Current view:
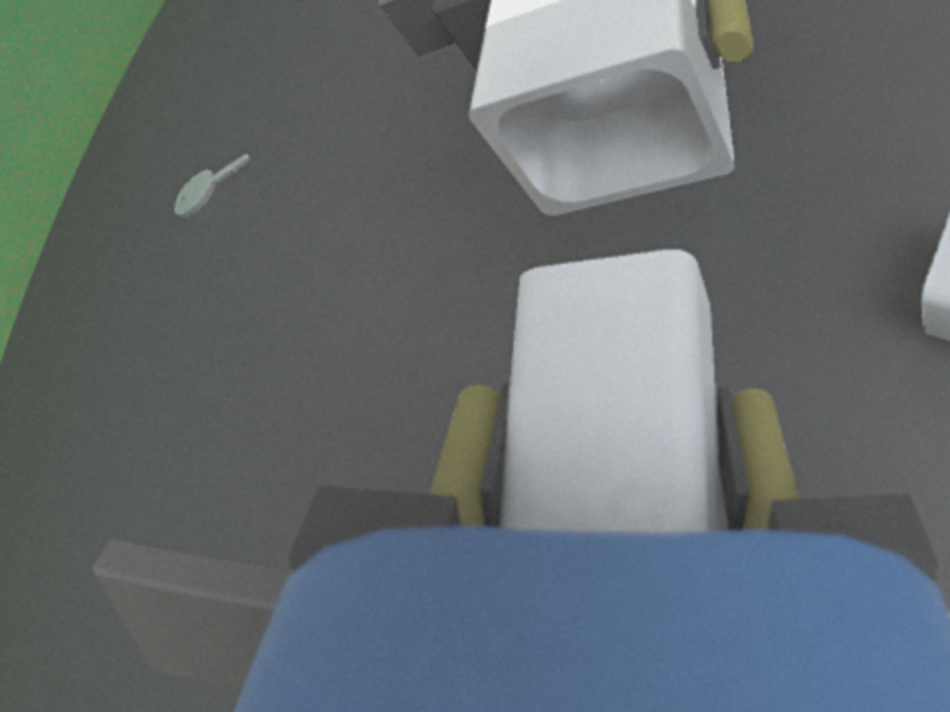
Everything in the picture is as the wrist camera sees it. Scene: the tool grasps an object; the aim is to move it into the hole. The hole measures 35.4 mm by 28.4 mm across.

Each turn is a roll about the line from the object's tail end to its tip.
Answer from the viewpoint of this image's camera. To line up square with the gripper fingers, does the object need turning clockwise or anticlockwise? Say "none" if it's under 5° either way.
Clockwise
